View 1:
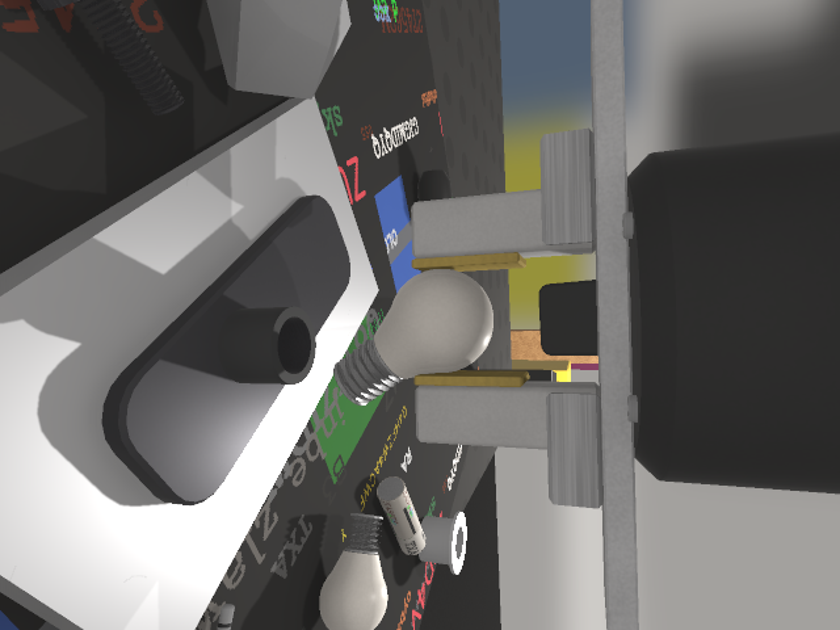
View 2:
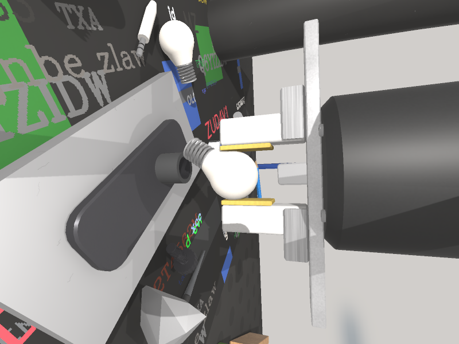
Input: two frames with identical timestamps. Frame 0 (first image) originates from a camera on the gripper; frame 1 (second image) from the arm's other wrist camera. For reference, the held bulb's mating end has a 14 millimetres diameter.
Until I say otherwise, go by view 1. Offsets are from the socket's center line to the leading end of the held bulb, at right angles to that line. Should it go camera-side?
Yes.
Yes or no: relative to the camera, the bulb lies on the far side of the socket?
Yes
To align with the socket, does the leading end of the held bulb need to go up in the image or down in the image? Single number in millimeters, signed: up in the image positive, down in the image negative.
9.8
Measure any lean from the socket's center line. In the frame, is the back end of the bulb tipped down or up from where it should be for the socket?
up
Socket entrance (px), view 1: x=295, y=345
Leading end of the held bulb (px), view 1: x=350, y=384
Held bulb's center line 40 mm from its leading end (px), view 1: x=474, y=297
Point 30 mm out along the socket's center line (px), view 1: x=407, y=344
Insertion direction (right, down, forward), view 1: [-0.95, 0.02, 0.31]
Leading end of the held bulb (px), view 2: x=191, y=147
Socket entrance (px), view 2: x=184, y=167
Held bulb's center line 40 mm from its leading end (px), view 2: x=249, y=185
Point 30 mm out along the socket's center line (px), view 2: x=230, y=166
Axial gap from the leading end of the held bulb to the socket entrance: 9.7 mm
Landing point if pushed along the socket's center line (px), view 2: x=176, y=148
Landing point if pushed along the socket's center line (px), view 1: x=317, y=383
